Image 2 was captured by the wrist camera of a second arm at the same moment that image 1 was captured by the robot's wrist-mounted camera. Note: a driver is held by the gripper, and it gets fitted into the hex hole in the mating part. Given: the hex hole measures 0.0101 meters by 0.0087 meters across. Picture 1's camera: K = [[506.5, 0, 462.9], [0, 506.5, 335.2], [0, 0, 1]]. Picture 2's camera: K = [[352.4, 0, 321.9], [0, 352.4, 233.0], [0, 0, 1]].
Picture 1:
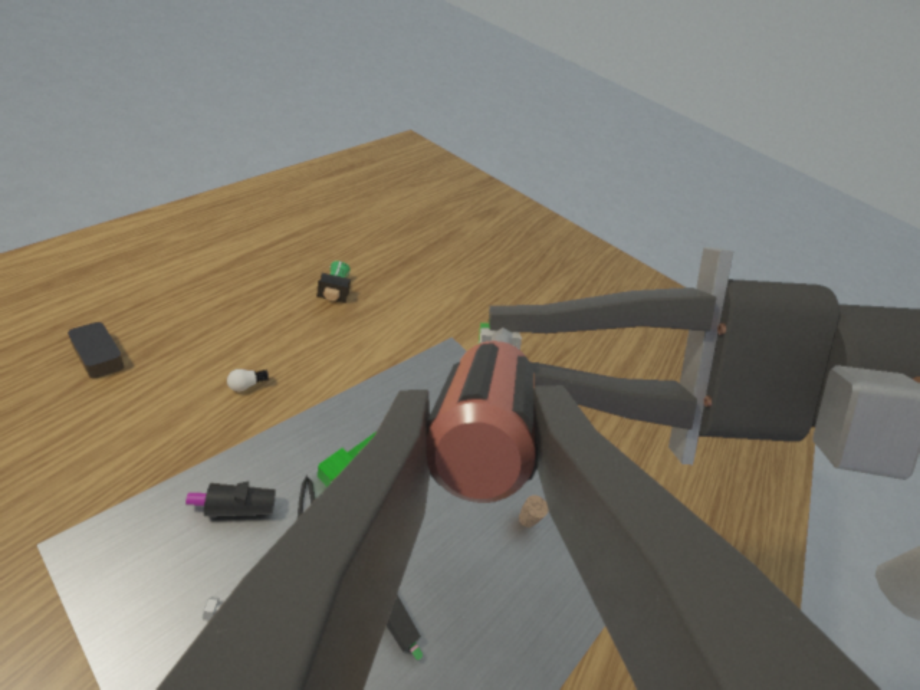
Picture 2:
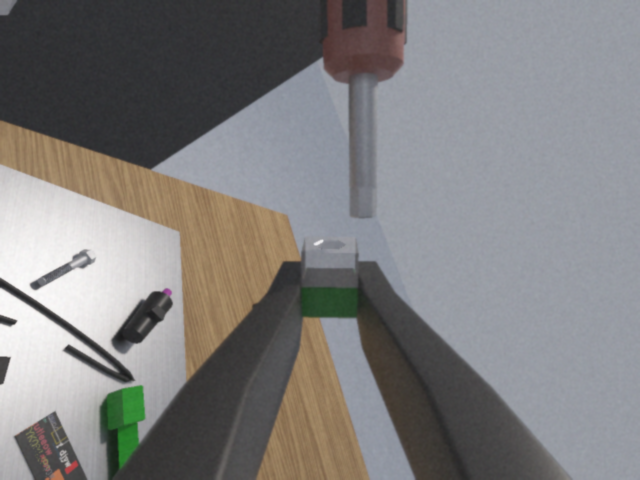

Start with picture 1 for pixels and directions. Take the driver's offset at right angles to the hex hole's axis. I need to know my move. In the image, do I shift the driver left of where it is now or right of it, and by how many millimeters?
Left of it, 3.4 mm
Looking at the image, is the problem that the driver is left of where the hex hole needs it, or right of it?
It's right of it.
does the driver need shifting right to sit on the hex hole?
no
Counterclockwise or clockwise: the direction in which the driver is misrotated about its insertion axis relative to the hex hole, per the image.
counterclockwise
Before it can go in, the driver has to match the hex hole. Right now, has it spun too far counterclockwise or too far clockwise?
counterclockwise
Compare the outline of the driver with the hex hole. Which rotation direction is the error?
Counterclockwise
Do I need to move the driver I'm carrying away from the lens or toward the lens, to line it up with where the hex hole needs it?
I need to move it away from the lens.
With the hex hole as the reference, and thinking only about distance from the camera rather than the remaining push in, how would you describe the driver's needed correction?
Further from the camera
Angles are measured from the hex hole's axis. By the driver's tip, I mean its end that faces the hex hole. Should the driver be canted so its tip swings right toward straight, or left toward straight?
Left
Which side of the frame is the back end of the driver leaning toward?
Left
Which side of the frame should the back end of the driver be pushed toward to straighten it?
Right
